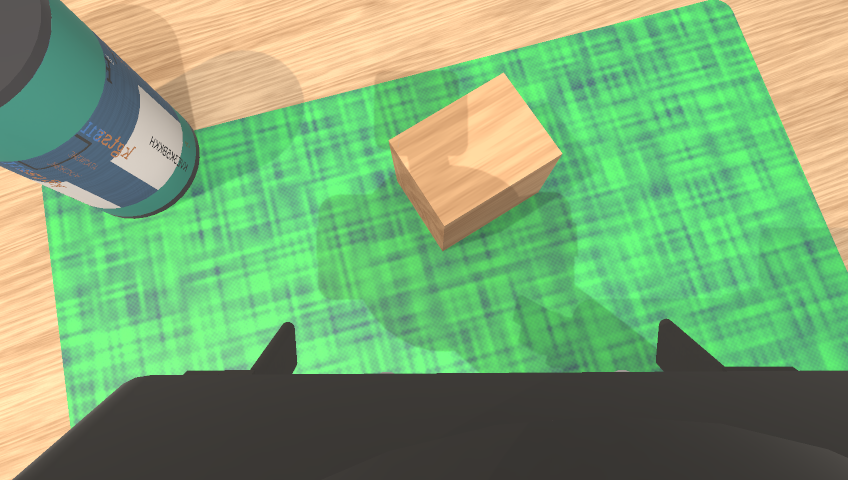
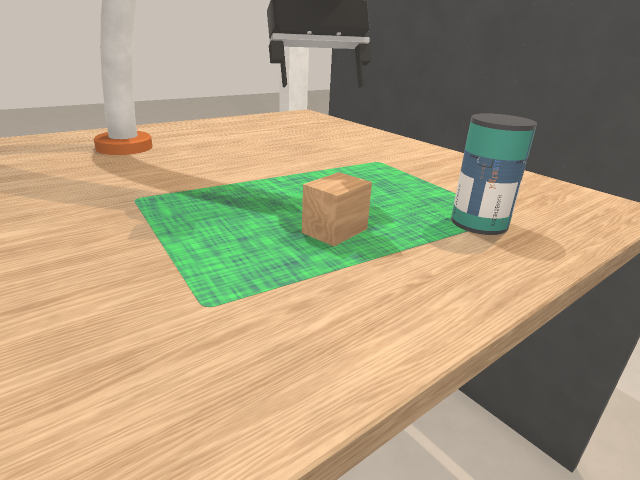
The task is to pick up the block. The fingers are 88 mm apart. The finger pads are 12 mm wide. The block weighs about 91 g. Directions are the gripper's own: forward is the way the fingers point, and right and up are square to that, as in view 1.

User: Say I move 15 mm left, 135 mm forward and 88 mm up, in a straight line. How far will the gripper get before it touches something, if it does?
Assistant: All the way

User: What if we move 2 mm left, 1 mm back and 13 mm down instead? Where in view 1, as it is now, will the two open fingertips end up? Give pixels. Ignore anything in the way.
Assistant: (291, 393) and (646, 391)

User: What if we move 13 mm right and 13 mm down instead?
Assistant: (353, 393) and (705, 390)

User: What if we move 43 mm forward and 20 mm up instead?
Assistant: (325, 229) and (606, 226)

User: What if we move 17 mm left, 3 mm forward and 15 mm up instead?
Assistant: (224, 283) and (584, 280)

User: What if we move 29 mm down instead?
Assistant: (304, 447) and (646, 445)

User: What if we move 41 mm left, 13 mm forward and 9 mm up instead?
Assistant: (153, 293) and (483, 290)
